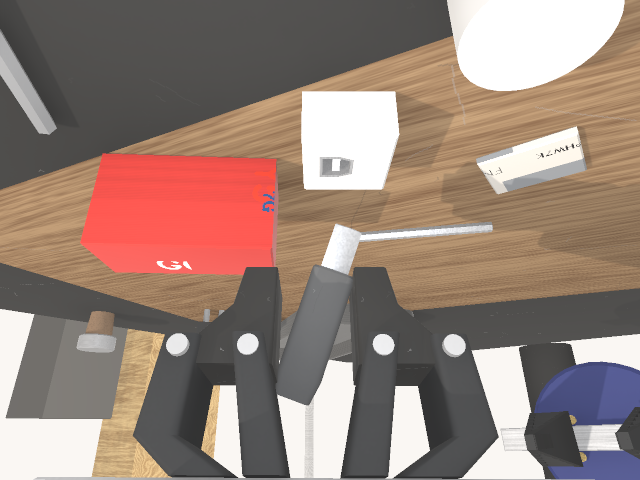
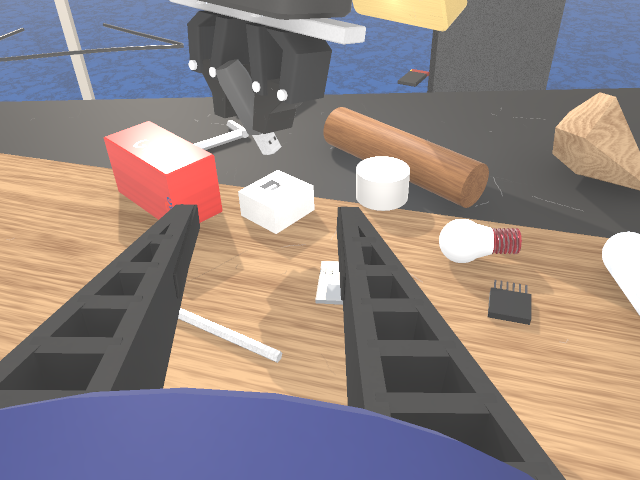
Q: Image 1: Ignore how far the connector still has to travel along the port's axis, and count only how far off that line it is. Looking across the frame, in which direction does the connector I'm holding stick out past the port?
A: To the right.
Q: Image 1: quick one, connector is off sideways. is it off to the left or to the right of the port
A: to the right
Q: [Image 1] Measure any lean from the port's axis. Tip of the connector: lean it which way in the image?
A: Left
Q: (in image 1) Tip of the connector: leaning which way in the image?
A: Right
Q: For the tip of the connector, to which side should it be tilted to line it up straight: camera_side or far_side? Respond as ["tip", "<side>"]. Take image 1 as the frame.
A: ["tip", "far_side"]
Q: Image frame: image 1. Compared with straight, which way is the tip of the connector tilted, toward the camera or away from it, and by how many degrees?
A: Toward the camera, 13°
